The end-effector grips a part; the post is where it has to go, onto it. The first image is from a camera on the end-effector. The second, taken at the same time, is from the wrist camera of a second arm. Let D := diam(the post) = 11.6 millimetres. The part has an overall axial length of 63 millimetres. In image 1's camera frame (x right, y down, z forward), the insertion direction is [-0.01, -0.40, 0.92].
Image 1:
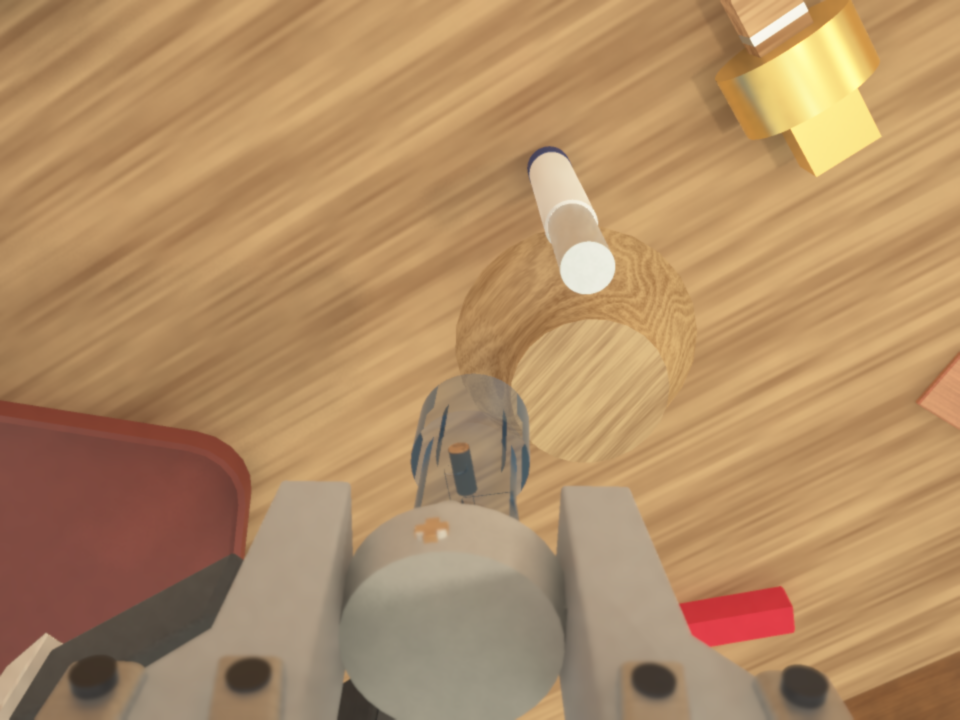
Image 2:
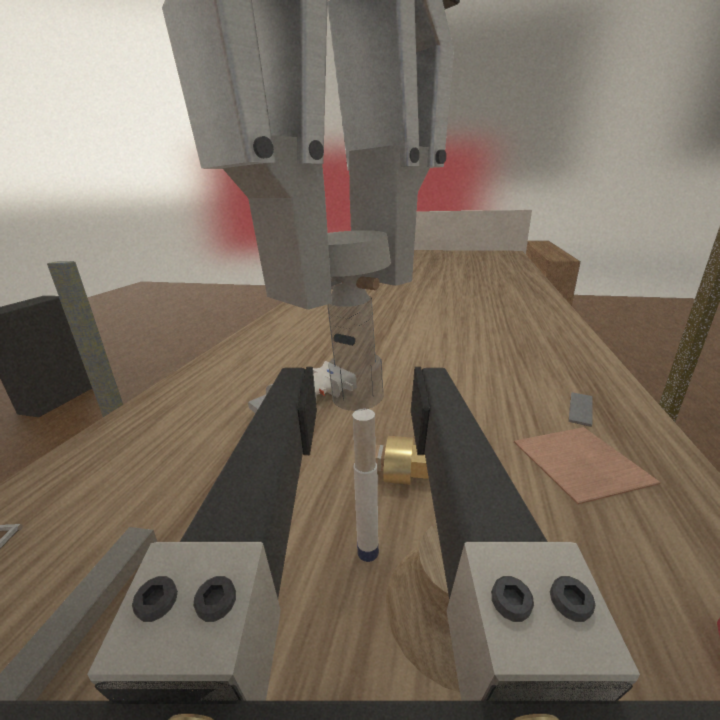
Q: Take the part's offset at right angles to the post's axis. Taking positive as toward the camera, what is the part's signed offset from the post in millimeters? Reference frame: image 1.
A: -17 mm
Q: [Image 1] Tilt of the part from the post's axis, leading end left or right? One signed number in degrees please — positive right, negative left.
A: 3
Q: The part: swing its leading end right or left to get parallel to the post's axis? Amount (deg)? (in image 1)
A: Left, 3 degrees
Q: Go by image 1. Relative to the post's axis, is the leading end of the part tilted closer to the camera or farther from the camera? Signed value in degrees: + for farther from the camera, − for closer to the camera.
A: 1
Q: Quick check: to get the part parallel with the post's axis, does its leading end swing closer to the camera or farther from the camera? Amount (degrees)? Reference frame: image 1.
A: Closer, 1 degree
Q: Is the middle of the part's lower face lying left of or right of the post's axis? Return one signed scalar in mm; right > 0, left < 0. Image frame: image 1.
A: -28
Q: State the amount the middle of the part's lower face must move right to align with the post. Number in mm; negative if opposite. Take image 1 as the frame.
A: 28
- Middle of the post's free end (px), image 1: (587, 268)
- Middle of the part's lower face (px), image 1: (474, 423)
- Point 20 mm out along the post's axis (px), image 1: (600, 300)
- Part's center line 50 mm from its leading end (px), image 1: (457, 582)
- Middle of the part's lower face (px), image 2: (358, 396)
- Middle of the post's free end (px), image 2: (363, 414)
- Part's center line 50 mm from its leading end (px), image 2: (347, 276)
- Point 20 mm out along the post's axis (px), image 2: (362, 380)
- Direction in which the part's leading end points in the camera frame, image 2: [0.07, 0.89, 0.44]
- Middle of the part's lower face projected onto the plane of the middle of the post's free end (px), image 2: (360, 454)
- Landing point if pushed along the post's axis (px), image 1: (473, 362)
